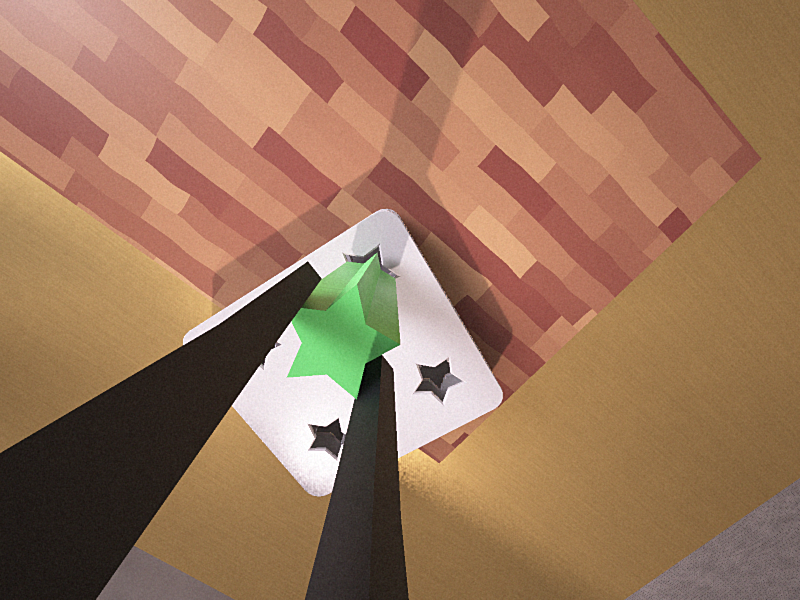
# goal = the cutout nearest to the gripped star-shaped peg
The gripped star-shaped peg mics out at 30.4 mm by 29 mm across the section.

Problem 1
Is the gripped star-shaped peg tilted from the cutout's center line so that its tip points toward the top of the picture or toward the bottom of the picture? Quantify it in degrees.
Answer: Down, 5 degrees
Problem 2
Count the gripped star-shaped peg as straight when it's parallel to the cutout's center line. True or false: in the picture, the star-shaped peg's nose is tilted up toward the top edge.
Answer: False
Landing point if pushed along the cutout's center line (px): (369, 275)
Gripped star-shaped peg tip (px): (368, 277)
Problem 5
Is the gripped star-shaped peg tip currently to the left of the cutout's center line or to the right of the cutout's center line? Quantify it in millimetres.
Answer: Right, 0.9 mm
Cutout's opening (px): (368, 273)
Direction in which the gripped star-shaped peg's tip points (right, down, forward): [-0.02, -0.20, 0.98]
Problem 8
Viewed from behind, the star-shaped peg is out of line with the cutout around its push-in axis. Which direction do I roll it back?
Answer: Clockwise
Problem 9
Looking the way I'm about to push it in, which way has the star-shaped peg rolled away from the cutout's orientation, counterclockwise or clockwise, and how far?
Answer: Counterclockwise, 3°.
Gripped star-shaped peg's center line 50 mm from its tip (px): (361, 292)
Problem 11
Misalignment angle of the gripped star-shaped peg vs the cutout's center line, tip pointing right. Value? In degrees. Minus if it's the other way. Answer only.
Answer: -1
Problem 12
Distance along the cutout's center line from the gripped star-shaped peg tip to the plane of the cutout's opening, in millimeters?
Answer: Unclear from nearly end-on: roughly 0 to 12 mm. A look from the side would help.
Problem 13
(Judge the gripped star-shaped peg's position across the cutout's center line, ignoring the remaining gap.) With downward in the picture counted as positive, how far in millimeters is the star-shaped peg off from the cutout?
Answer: +1.1 mm
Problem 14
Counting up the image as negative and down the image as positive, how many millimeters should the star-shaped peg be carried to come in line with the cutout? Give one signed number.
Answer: -1.1 mm
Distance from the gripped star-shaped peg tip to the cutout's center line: 1.4 mm
